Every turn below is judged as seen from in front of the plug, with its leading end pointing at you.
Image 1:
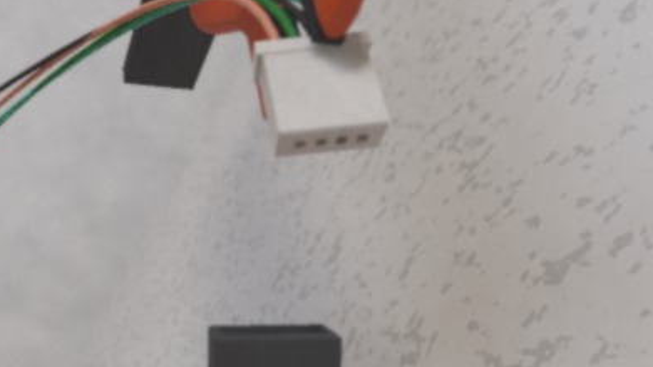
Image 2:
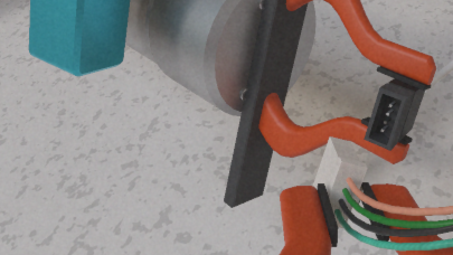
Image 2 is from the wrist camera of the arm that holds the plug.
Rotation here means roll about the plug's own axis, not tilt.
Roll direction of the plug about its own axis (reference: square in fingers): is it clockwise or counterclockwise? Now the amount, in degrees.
16.4 degrees counterclockwise
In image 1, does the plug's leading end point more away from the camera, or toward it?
Toward
